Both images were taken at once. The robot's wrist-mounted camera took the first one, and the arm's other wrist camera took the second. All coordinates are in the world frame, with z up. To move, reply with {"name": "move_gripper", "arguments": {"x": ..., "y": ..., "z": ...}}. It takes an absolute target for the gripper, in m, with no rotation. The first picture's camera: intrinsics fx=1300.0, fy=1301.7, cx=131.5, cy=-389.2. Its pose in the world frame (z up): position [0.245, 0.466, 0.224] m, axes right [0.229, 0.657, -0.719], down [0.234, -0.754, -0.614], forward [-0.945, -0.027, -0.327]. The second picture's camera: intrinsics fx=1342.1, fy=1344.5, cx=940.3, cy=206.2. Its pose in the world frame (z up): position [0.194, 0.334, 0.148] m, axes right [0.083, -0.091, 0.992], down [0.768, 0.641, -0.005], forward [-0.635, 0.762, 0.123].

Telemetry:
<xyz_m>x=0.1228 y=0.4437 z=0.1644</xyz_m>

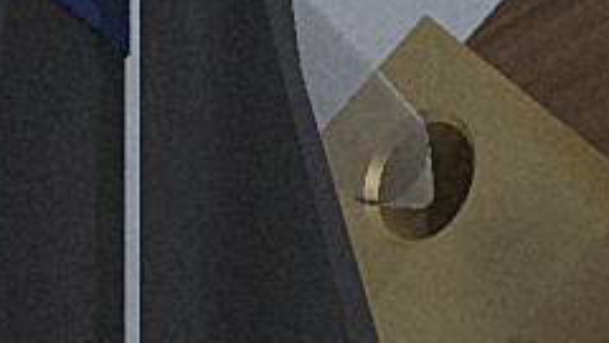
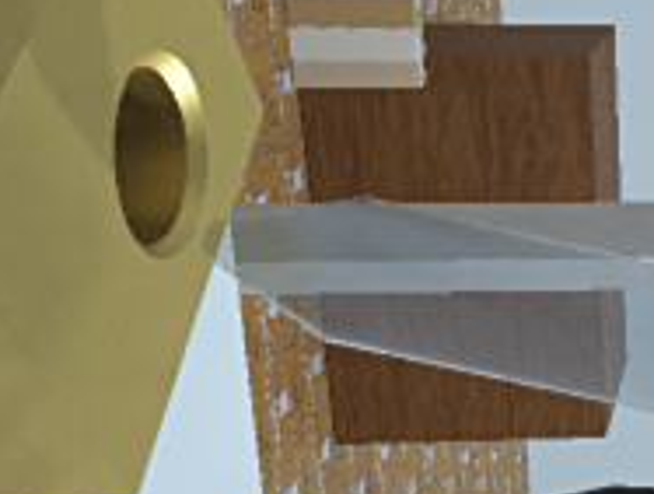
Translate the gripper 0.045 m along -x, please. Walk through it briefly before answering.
Now at x=0.1228 y=0.4437 z=0.1644
Move by x=-0.0450 y=0.0000 z=0.0000
x: 0.1228 - 0.0450 = 0.0778
y: 0.4437 + 0.0000 = 0.4437
z: 0.1644 + 0.0000 = 0.1644
So: {"name": "move_gripper", "arguments": {"x": 0.0778, "y": 0.4437, "z": 0.1644}}

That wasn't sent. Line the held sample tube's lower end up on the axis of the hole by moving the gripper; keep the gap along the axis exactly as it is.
{"name": "move_gripper", "arguments": {"x": 0.1138, "y": 0.4431, "z": 0.1644}}
